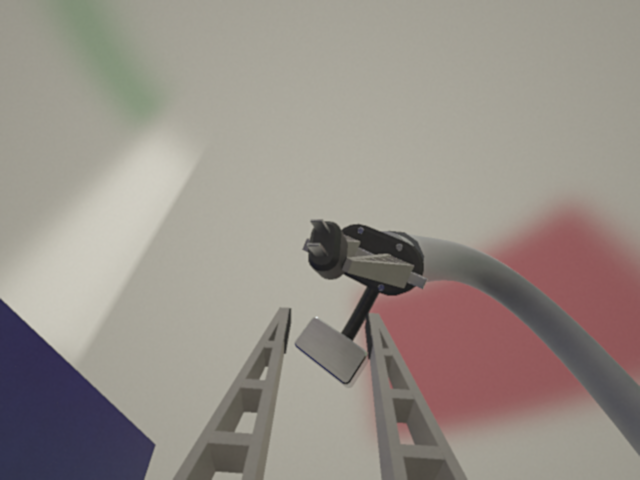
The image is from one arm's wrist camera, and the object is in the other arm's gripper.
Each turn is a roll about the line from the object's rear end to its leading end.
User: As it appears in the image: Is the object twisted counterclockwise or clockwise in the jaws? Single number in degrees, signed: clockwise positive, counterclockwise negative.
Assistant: -25

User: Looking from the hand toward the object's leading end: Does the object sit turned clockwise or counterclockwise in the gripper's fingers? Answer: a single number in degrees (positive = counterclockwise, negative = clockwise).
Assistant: -25

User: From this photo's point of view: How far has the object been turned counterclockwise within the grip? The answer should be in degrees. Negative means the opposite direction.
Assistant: 25
